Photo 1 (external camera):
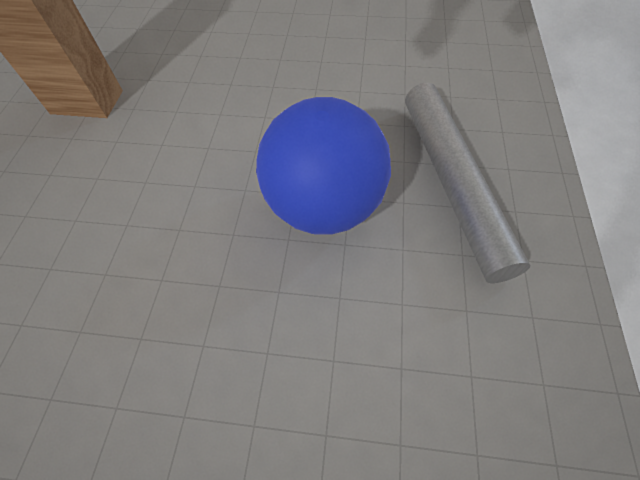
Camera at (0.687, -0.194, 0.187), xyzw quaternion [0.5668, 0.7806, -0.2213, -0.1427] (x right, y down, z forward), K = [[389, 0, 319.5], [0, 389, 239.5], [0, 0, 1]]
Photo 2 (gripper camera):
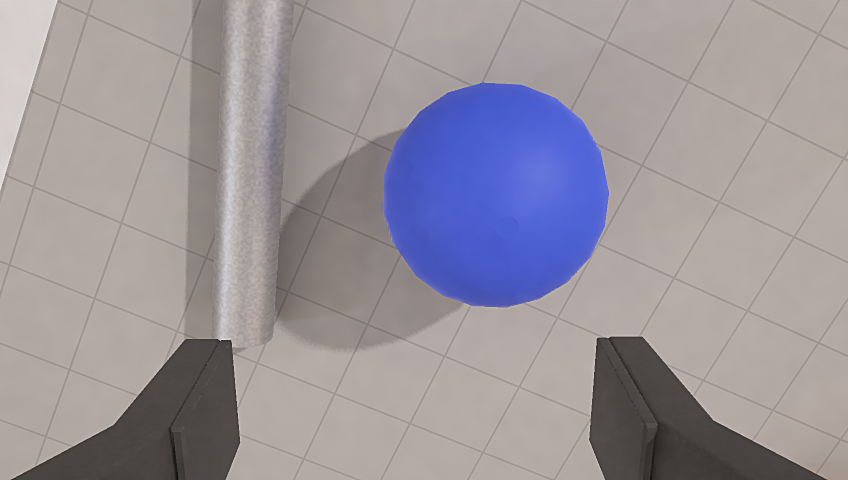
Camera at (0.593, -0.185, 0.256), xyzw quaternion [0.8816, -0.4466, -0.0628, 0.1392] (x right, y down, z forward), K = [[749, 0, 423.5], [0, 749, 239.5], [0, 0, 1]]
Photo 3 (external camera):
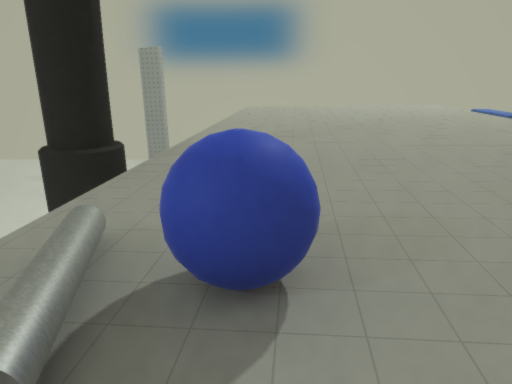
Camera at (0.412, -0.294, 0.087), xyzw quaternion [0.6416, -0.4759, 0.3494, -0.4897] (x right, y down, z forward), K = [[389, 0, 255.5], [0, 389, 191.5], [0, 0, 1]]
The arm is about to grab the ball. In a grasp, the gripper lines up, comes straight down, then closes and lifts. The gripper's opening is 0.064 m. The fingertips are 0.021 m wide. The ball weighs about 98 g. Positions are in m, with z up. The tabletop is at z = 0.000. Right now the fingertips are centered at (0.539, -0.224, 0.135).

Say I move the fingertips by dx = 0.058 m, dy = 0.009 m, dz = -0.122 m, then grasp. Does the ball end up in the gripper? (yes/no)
no

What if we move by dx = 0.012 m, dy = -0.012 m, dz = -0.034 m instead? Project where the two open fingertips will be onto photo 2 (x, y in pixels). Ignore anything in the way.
(345, 305) and (632, 303)

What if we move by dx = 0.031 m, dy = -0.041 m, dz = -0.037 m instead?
(498, 304) and (778, 303)
